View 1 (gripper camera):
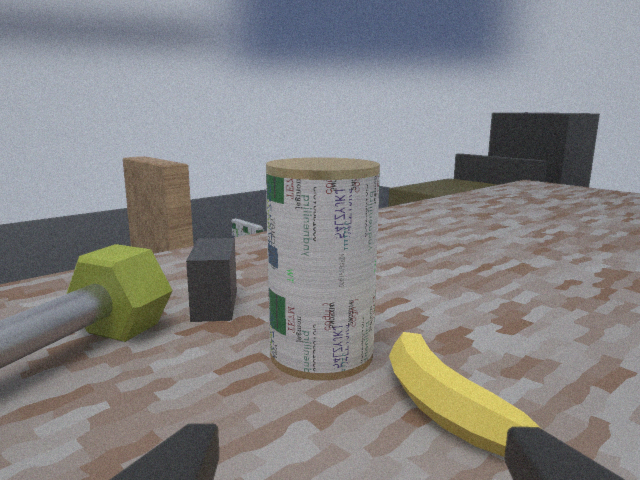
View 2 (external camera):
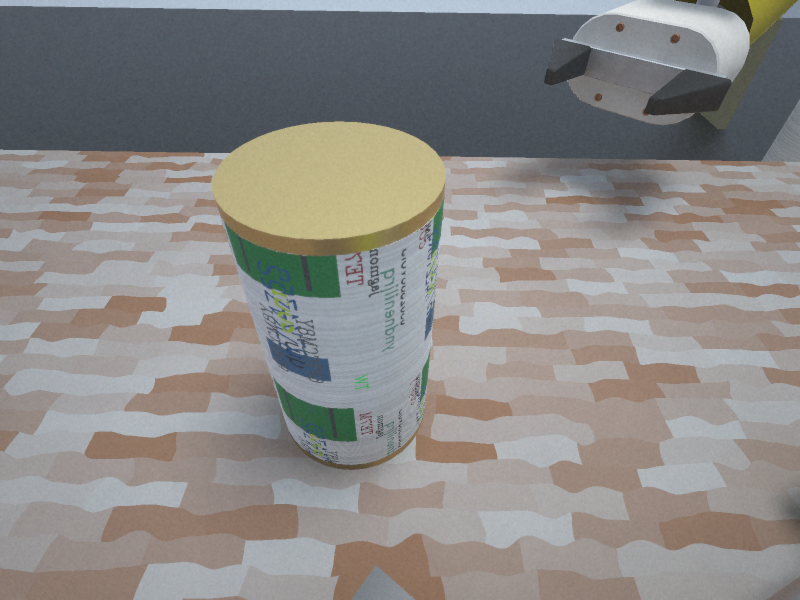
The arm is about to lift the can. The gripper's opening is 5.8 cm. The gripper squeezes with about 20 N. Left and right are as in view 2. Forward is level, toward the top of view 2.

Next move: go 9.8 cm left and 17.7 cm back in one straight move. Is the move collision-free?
No.
